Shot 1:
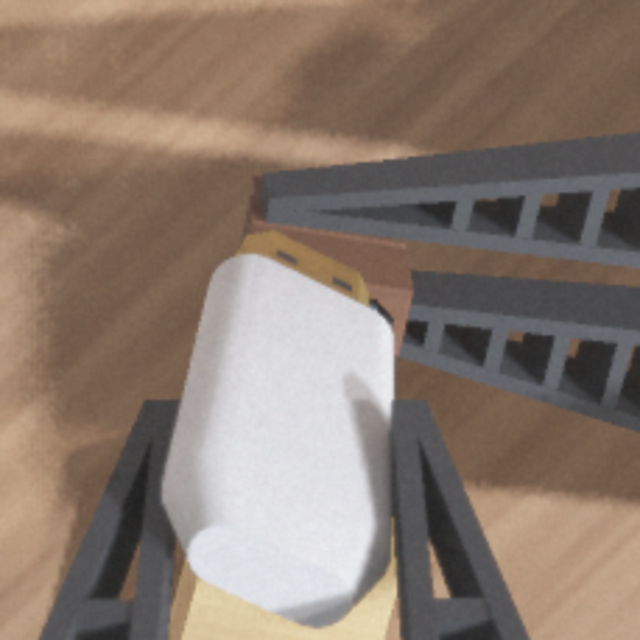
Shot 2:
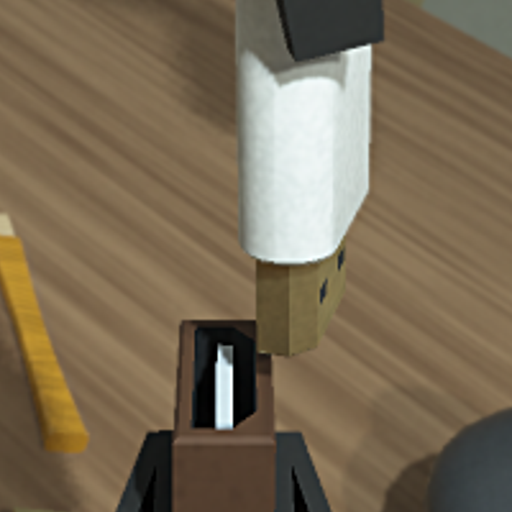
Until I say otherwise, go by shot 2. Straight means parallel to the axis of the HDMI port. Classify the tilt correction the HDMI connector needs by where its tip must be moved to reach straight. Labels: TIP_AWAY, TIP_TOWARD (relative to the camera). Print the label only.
TIP_AWAY
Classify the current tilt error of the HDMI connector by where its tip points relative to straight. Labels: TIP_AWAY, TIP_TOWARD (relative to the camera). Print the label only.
TIP_TOWARD
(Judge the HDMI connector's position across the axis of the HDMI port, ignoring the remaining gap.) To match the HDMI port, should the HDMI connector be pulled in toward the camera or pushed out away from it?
Pulled in
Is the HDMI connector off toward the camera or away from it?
away
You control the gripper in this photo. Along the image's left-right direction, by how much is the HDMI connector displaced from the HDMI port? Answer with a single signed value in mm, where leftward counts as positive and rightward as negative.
-6.7 mm
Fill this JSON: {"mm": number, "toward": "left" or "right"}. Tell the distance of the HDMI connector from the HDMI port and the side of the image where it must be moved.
{"mm": 6.7, "toward": "left"}
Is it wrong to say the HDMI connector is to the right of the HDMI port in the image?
No
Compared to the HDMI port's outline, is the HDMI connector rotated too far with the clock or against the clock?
with
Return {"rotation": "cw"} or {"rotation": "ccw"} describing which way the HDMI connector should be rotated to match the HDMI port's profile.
{"rotation": "ccw"}
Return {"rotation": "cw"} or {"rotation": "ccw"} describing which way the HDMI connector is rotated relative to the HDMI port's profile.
{"rotation": "cw"}
